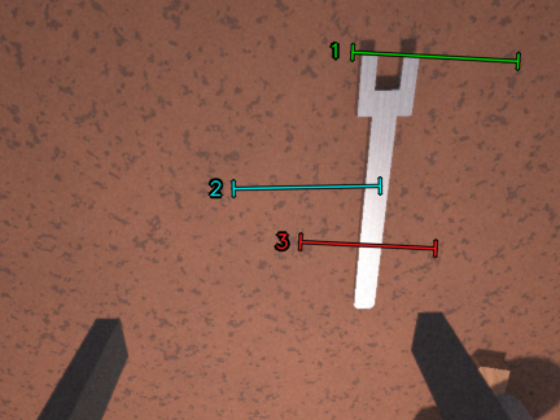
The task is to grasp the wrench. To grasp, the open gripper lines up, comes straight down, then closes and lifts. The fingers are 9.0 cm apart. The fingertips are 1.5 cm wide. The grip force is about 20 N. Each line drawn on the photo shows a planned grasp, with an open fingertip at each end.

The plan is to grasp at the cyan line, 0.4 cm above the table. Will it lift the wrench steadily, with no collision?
No
